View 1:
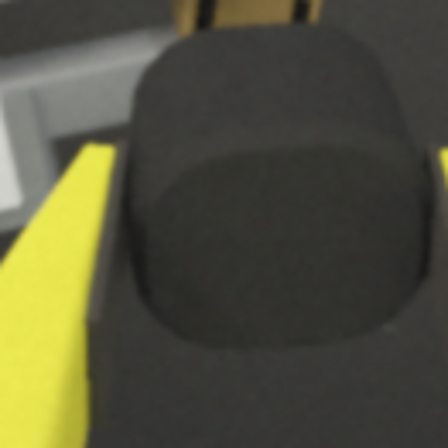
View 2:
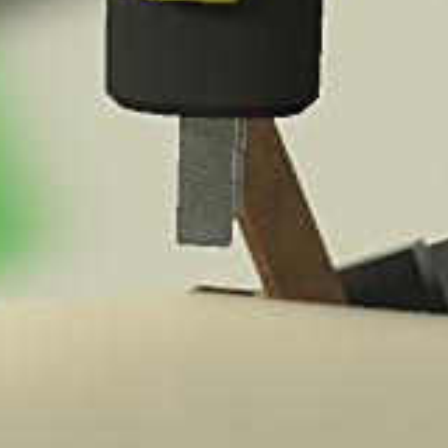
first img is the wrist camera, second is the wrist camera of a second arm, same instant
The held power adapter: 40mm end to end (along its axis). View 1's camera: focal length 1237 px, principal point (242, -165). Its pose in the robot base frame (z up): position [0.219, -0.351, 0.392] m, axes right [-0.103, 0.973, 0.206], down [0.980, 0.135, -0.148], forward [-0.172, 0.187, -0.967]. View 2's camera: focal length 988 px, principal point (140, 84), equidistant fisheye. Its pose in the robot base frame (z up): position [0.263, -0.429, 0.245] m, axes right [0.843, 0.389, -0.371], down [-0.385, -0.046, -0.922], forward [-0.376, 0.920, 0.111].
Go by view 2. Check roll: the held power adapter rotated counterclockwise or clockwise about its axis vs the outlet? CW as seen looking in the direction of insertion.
Counterclockwise

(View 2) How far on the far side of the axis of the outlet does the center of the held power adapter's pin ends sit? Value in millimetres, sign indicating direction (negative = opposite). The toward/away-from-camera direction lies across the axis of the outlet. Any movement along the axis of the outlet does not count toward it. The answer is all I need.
-2

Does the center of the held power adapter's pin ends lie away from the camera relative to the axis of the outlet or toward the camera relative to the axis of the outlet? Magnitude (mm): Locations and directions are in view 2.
2 mm toward

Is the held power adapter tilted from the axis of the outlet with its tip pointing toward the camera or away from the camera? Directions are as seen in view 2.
Away

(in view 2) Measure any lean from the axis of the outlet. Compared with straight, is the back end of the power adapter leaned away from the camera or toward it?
Toward the camera
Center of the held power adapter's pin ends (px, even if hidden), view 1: (248, 51)
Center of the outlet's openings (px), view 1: (252, 19)
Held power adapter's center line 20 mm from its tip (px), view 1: (264, 136)
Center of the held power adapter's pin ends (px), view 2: (210, 230)
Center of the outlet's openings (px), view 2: (212, 304)
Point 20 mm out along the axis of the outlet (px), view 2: (216, 146)
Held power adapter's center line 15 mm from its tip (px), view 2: (214, 108)
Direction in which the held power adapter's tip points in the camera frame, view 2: [-0.02, 0.99, 0.12]
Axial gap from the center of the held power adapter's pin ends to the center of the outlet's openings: 10 mm
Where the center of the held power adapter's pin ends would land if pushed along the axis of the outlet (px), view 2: (208, 308)
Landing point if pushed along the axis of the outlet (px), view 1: (237, 19)

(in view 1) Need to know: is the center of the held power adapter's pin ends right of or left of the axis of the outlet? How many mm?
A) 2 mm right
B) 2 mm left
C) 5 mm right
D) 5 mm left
B

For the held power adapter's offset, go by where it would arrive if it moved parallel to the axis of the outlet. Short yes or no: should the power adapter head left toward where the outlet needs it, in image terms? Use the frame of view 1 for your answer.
No
